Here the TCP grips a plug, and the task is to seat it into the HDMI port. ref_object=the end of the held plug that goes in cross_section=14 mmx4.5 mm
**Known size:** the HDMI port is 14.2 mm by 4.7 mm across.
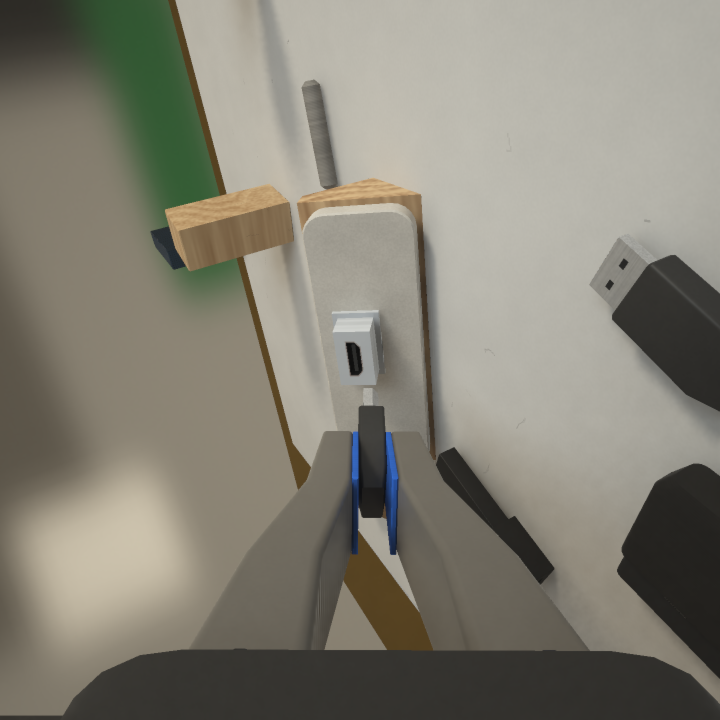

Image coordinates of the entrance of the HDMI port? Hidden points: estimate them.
(354, 359)
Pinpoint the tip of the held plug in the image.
(370, 404)
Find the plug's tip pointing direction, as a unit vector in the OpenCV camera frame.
[0.00, -0.62, 0.78]
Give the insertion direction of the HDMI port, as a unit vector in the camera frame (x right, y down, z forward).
[0.15, -0.55, 0.82]
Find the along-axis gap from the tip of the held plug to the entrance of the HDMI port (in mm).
30
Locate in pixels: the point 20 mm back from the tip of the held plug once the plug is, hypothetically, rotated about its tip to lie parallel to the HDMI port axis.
(360, 448)
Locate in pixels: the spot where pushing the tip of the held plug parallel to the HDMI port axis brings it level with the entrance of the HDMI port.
(381, 352)
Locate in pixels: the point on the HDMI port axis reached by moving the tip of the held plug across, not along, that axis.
(339, 410)
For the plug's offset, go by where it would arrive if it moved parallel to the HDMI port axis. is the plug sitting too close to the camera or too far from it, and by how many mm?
too close to the camera, 6 mm
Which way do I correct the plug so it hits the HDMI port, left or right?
left
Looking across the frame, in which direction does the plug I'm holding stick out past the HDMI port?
To the right.
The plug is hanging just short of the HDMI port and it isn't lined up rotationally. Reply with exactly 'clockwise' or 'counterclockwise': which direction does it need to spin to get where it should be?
counterclockwise
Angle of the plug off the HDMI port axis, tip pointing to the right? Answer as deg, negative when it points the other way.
-10
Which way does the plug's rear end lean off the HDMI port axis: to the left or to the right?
Right
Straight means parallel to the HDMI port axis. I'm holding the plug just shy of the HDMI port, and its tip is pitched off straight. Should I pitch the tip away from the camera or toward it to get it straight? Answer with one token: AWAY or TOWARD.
AWAY
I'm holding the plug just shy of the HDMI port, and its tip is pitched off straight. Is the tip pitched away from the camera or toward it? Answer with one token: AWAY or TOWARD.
TOWARD
